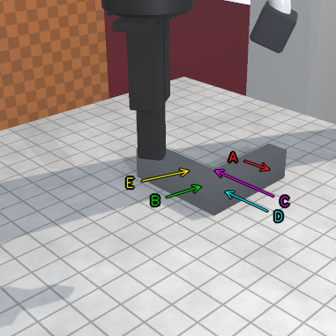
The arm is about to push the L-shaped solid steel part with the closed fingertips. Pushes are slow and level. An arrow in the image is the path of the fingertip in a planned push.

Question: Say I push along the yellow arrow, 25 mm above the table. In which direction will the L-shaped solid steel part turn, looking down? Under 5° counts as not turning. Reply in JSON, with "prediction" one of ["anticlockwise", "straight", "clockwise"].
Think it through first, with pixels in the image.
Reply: The push goes from (142, 180) to (187, 171).
In the image, it goes mostly right.
The center of mass is at (211, 175). Projected to the push's height, it's at (212, 168).
The push's line passes through the center of mass.
Pushing right, through the center of mass, slides it with almost no turn.
Answer: {"prediction": "straight"}
